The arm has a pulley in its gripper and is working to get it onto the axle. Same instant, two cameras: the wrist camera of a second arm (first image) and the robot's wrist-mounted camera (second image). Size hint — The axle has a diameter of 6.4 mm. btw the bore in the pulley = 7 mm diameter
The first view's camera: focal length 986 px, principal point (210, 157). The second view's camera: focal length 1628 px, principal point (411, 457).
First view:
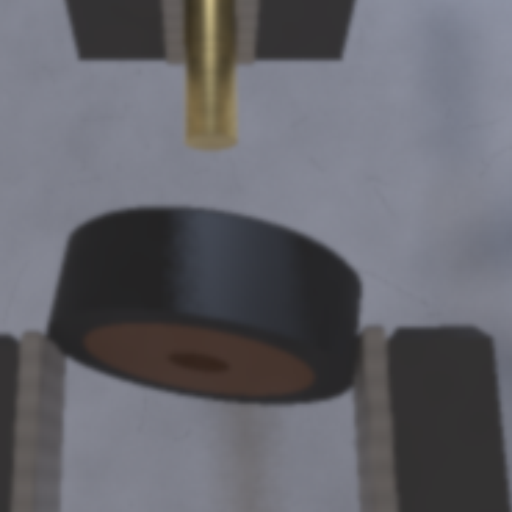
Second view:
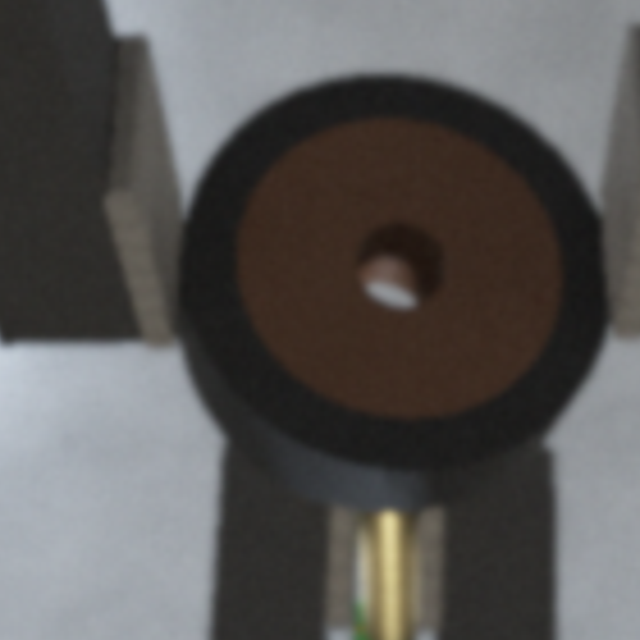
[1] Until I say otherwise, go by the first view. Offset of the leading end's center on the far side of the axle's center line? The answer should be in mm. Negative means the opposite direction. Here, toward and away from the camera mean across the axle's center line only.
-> -1.3
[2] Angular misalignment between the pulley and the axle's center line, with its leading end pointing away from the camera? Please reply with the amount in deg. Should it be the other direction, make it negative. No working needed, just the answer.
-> 9
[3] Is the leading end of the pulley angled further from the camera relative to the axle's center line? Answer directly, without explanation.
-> yes
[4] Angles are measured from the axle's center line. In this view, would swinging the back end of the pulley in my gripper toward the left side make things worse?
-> Yes
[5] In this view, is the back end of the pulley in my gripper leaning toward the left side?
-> Yes
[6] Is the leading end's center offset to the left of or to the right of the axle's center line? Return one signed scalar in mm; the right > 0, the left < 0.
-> 0.2
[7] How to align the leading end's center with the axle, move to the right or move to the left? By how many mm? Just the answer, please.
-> left, 0.2 mm
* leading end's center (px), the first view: (214, 266)
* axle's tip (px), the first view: (211, 142)
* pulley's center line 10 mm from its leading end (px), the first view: (200, 352)
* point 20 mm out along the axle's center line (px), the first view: (212, 310)
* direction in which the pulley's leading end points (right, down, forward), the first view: [0.15, -0.88, 0.45]
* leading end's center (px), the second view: (381, 322)
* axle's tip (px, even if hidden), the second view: (386, 403)
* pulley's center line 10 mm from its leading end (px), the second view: (399, 270)
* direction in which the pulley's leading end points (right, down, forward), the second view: [-0.16, 0.33, 0.93]
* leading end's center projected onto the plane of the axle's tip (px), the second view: (383, 415)
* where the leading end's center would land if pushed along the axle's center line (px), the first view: (213, 139)
